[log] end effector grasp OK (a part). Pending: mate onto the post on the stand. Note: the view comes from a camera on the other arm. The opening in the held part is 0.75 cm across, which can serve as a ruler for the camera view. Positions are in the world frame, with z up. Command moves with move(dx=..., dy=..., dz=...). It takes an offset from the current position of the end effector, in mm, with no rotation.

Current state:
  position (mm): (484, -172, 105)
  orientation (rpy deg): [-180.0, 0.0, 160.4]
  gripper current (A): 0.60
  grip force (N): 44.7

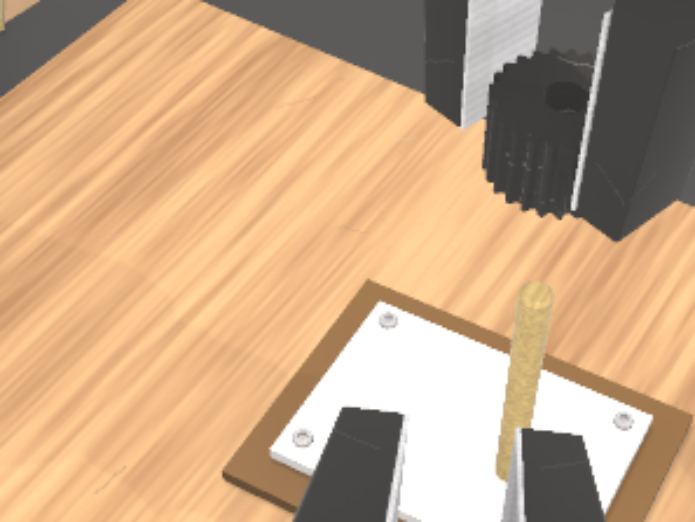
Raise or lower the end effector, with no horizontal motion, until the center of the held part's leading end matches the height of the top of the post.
move(dx=0, dy=0, dz=-30)
